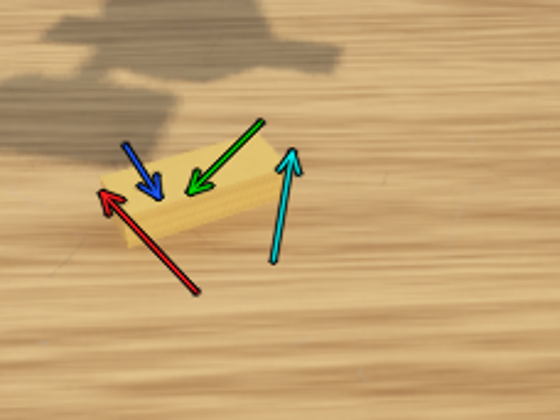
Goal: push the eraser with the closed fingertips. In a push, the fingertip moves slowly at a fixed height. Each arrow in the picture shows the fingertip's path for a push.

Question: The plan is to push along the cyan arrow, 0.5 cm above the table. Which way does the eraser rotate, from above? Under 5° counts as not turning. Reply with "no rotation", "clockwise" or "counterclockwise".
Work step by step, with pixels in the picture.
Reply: The push goes from [273, 261] to [292, 152].
In the picture, it goes mostly up.
The center of mass is at [196, 186].
The push's line passes right of the center of mass.
Pushing up, right of the center of mass, turns it counterclockwise.
Answer: counterclockwise
